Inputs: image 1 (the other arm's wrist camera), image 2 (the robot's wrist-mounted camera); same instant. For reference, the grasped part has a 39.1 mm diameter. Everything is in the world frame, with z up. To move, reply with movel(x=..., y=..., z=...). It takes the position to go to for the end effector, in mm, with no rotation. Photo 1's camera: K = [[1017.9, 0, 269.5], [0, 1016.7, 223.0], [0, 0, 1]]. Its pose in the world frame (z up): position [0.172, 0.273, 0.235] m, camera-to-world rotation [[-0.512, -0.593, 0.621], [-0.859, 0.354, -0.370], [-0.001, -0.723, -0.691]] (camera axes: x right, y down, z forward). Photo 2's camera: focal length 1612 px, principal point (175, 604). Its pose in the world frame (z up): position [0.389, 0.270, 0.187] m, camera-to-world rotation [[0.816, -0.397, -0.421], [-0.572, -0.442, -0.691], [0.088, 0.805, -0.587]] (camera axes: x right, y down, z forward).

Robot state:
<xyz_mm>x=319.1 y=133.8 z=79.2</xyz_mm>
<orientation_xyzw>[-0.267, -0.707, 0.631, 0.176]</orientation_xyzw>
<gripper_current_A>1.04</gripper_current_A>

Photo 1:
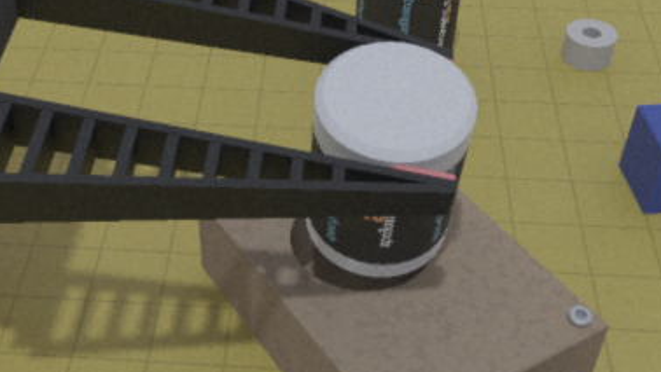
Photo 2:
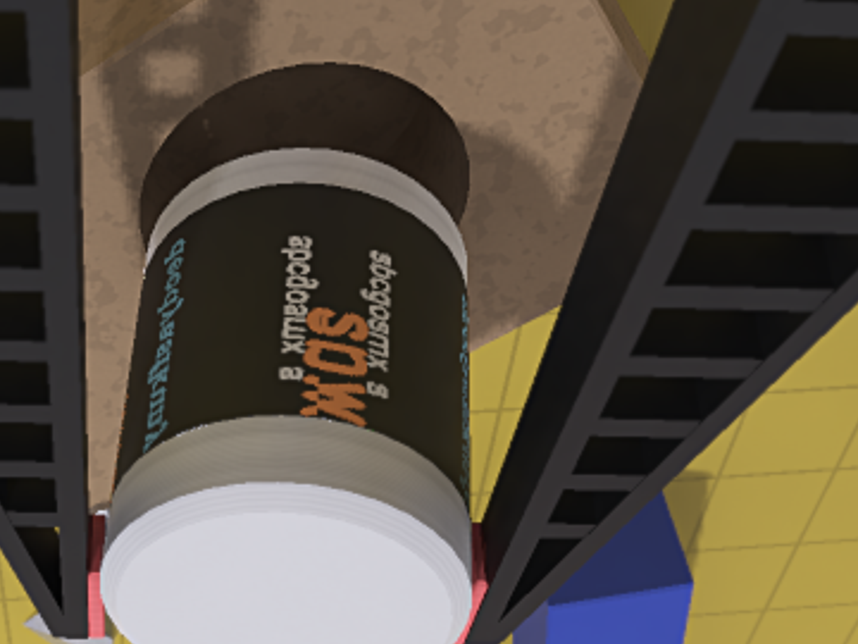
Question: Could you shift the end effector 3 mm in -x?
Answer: movel(x=316.1, y=133.8, z=79.2)
